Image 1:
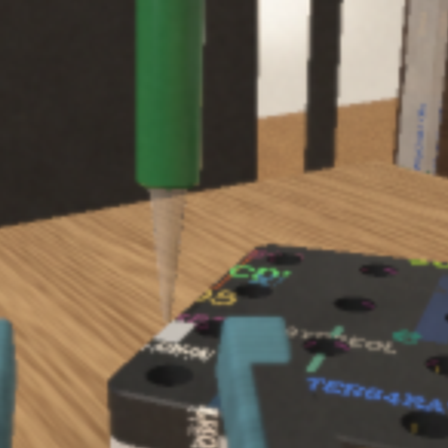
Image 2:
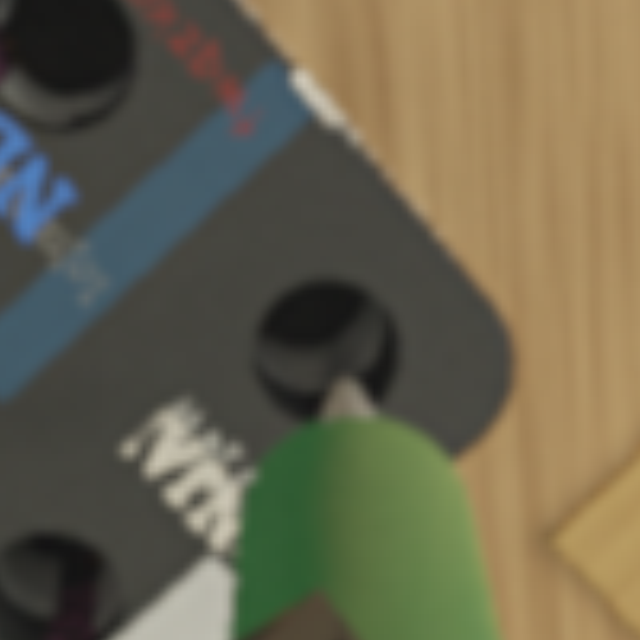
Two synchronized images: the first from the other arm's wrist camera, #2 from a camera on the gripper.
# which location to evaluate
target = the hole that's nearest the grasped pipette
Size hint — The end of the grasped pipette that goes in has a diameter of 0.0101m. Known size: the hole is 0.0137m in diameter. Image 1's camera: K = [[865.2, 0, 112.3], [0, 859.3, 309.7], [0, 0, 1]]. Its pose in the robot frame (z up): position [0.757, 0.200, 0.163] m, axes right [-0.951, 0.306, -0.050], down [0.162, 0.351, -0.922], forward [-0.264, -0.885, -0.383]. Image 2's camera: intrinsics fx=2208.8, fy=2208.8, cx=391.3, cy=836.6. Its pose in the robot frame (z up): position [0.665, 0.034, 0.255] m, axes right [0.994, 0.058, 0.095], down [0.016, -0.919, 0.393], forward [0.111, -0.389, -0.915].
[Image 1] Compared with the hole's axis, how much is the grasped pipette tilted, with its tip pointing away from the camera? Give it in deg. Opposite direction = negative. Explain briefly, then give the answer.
If it were straight, the grasped pipette would be seen about 67° from end-on
It's seen about 70° from end-on
Its rear end leans 70 - 67 = 3° further from the camera, so its tip points nearer to the camera
Answer: -3
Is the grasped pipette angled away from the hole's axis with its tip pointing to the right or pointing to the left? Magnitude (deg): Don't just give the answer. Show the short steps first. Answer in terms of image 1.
Tip at (166, 320)
50 mm back along its center line: (168, 137)
If it were straight, that would be at (161, 139)
The difference has a component of 7.6 px to the right
At about 3.96 px/mm, that's 7.6 / 3.96 = 1.9 mm
Its rear end leans asin(1.9 / 50) = 2° that way, so its tip points to the left
Answer: 2° left
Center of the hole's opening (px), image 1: (169, 375)
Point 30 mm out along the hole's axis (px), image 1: (166, 275)
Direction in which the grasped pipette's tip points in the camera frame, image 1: [0.01, 0.94, 0.33]
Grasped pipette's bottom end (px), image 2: (345, 392)
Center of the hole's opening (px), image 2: (327, 353)
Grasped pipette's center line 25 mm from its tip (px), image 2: (351, 475)
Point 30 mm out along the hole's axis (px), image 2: (353, 426)
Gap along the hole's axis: 16.9 mm
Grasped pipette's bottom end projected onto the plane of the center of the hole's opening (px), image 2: (331, 353)
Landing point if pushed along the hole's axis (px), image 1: (168, 375)
